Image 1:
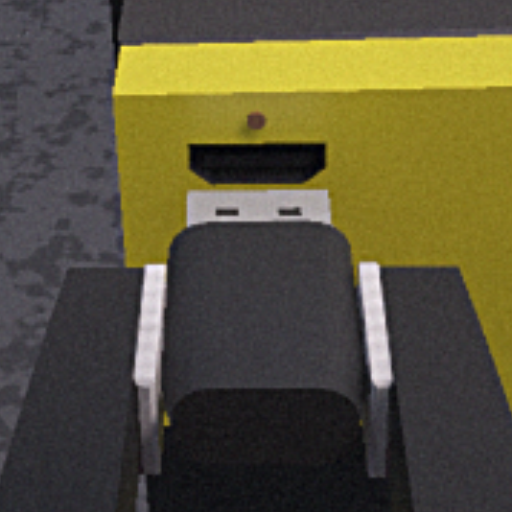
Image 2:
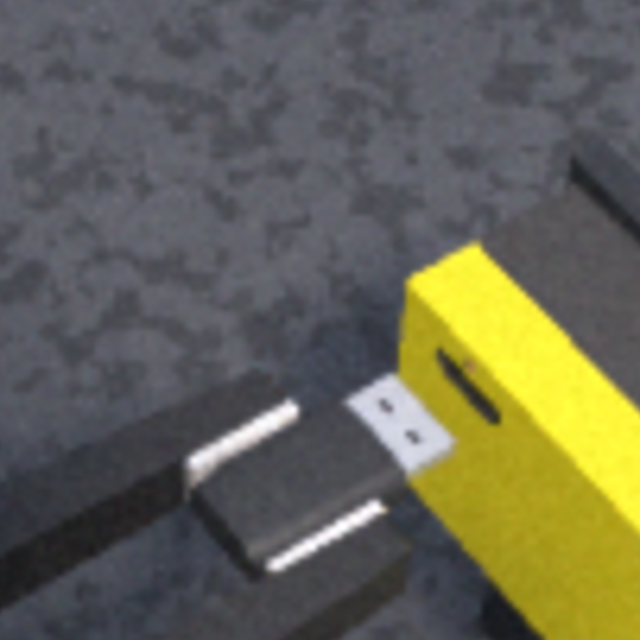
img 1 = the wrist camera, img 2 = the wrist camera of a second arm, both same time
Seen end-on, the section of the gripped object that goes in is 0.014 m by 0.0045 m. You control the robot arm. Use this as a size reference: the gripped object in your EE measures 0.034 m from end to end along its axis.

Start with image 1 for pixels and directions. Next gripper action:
Move the gripped object 0.9 mm closer to the camera. Then push it straight in.
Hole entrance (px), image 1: (257, 163)
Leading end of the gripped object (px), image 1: (257, 208)
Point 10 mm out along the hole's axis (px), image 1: (257, 214)
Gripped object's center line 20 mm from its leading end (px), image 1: (261, 327)
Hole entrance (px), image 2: (466, 388)
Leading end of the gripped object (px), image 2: (423, 416)
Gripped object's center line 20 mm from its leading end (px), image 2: (305, 485)
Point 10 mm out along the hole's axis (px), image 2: (408, 421)
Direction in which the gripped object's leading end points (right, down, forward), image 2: [0.82, -0.48, 0.31]
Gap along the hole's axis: 7.4 mm
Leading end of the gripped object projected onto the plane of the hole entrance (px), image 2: (466, 391)
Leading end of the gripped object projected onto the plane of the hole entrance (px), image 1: (257, 171)

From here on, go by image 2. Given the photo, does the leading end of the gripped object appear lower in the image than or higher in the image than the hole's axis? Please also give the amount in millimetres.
0.4 mm lower
